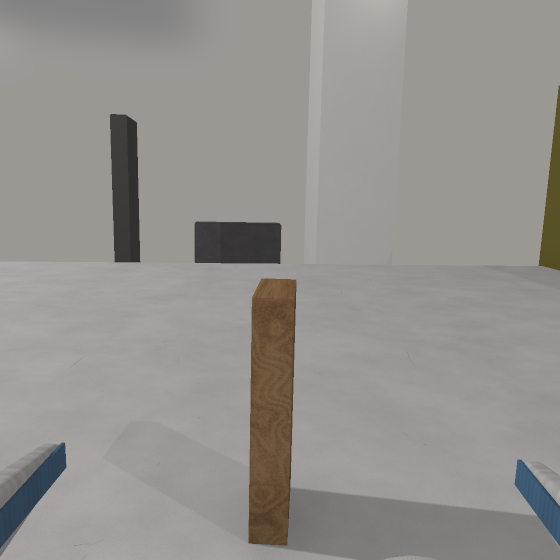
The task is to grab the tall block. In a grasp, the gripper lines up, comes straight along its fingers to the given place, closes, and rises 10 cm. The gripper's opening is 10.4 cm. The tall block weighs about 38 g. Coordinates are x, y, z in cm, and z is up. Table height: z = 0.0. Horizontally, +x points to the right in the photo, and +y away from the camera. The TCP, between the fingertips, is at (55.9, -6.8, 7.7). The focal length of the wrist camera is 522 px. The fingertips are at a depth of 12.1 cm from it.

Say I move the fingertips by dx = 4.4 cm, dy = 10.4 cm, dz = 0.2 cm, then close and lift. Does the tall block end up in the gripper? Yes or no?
No

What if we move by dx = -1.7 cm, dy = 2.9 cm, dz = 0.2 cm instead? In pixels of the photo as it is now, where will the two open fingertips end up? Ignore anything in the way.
(48, 395) and (412, 408)

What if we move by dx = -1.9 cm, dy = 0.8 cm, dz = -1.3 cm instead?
(7, 484) and (421, 500)
